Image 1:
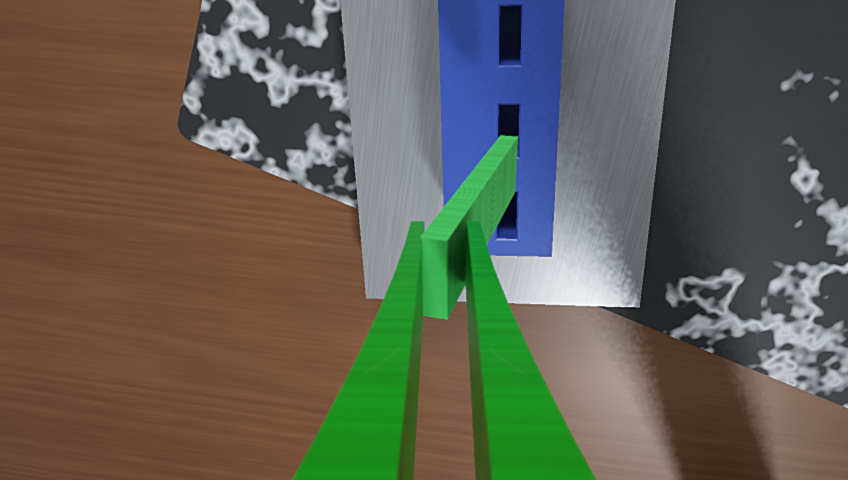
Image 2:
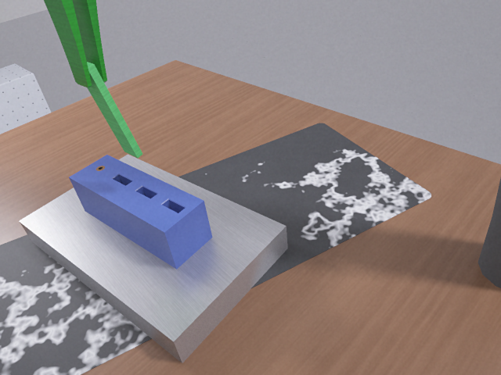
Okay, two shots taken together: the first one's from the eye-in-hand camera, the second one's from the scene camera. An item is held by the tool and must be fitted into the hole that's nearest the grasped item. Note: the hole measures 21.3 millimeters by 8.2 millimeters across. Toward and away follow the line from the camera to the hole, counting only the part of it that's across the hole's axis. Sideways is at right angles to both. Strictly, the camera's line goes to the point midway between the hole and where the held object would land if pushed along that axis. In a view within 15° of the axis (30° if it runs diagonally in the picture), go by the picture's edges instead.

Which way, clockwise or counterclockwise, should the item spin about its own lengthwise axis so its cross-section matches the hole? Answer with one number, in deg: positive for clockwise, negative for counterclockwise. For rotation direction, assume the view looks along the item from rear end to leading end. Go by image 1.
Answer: -2
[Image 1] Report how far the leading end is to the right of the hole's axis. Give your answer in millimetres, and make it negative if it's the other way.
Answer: 0
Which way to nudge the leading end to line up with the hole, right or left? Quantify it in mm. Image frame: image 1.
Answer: 0 mm
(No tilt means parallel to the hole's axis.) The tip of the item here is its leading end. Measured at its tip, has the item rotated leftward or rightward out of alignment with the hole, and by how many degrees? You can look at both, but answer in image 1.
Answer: Rightward, 10°
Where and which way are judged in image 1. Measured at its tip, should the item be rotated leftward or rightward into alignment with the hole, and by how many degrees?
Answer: Leftward, 10°
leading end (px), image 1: (508, 163)
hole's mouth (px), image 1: (508, 131)
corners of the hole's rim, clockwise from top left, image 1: (498, 104), (519, 104), (518, 157), (497, 157)
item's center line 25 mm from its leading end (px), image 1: (492, 187)
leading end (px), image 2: (133, 153)
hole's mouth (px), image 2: (146, 191)
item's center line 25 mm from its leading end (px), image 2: (120, 130)
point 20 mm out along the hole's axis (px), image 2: (140, 174)
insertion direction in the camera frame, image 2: [0.11, 0.78, 0.62]
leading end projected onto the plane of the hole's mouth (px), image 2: (146, 191)
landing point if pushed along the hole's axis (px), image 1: (509, 132)
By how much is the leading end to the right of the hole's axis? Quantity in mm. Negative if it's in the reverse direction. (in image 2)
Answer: 0
